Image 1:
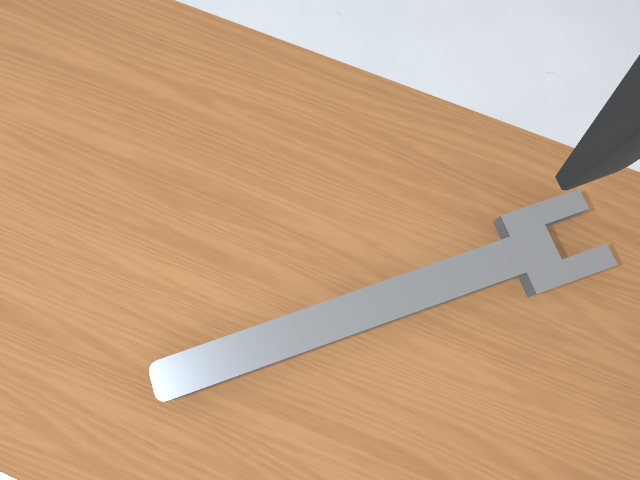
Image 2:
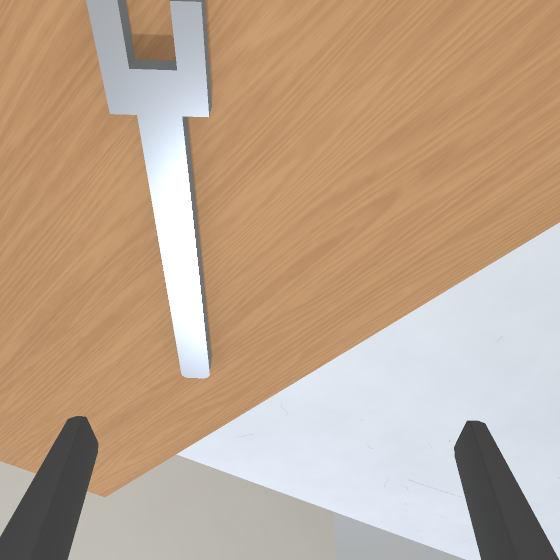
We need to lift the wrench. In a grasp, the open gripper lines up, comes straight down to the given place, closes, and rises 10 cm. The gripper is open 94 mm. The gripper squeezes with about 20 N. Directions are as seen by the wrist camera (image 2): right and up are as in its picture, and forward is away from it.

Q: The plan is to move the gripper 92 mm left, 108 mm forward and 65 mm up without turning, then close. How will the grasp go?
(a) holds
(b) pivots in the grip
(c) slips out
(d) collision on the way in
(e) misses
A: d
